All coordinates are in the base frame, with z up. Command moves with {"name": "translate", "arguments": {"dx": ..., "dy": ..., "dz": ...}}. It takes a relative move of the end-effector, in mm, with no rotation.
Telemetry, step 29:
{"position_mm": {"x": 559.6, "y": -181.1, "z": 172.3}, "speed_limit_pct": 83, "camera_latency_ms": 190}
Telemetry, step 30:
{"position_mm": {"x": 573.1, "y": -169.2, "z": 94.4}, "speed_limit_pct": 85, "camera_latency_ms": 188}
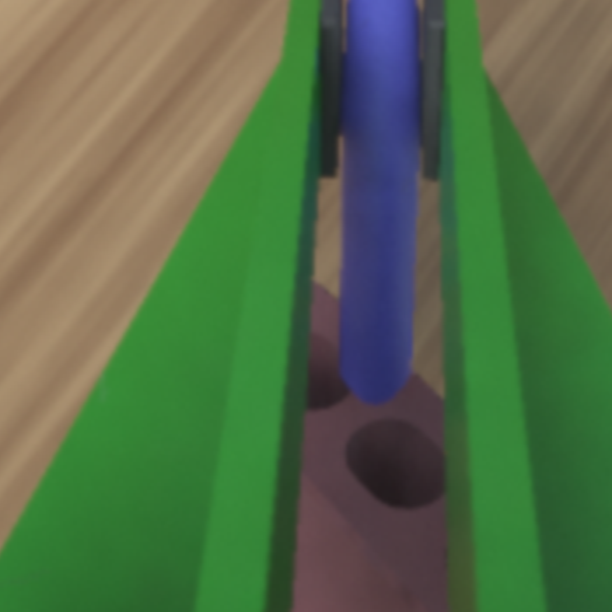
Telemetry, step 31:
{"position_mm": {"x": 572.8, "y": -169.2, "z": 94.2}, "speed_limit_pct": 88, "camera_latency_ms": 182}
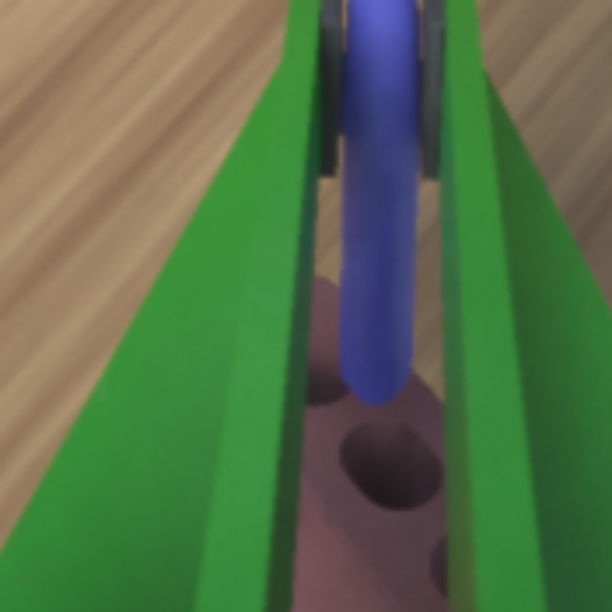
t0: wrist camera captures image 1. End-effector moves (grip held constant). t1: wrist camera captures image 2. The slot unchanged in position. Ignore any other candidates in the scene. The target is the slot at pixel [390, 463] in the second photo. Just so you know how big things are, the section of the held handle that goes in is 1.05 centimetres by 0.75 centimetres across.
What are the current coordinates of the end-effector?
{"x": 572.8, "y": -169.2, "z": 94.2}
